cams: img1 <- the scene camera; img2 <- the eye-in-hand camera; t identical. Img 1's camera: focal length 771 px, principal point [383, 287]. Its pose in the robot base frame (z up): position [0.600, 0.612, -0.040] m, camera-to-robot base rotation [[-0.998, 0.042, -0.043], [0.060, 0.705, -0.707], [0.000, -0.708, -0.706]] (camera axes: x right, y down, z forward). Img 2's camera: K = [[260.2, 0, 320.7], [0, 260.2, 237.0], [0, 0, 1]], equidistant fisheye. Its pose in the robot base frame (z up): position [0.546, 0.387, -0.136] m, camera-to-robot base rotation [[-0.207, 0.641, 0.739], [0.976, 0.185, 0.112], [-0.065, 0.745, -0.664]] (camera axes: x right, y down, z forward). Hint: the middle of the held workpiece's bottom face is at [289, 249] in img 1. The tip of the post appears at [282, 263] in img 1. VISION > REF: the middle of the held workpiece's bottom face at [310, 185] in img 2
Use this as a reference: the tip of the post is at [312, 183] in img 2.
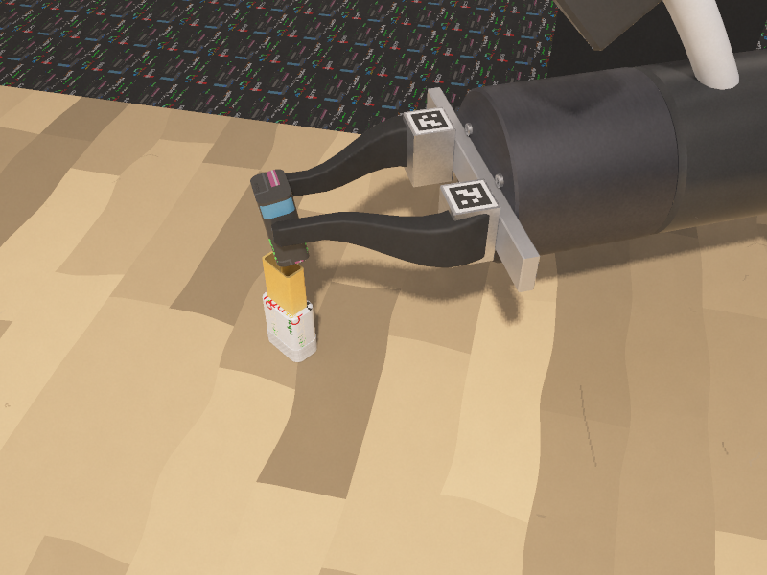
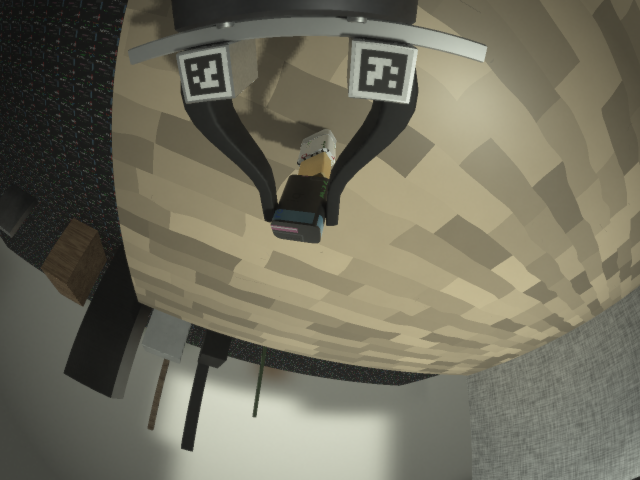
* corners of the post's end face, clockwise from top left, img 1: [260, 257], [277, 247], [304, 268], [287, 279]
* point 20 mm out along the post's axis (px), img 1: [277, 223]
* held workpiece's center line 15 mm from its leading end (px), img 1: [279, 217]
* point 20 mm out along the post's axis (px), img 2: [308, 209]
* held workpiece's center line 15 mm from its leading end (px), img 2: [303, 208]
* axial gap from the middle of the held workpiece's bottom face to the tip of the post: 6.0 mm
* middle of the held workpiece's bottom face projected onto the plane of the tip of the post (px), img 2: [311, 178]
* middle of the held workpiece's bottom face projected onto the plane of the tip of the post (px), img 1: [291, 260]

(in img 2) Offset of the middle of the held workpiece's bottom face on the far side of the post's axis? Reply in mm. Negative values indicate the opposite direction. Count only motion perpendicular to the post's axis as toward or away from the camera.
-3.3

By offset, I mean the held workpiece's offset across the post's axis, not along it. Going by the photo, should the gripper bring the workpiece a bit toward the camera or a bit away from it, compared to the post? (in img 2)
A bit away from the camera, 3.3 mm.

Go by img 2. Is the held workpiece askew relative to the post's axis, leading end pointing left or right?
right

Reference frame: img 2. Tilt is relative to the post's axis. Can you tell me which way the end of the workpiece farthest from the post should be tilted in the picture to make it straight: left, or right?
Right

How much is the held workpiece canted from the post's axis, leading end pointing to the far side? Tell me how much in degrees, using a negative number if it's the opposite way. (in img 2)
-9

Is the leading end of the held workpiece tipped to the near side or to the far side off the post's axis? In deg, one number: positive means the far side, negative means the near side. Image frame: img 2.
-9

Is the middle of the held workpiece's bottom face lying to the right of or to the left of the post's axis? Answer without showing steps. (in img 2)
left

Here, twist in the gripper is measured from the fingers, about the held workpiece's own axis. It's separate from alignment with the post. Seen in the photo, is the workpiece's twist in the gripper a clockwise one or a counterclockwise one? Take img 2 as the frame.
It's a counterclockwise twist.

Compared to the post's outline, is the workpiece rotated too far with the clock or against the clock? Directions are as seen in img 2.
with

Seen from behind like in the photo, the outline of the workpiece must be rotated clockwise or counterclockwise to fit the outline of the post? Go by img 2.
counterclockwise
